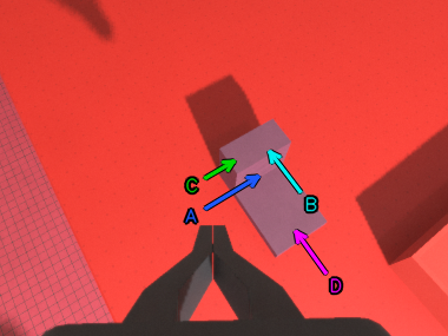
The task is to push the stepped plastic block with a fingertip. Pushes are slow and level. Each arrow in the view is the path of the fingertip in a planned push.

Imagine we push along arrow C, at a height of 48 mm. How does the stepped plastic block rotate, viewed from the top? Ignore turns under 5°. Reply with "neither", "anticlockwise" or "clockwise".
clockwise
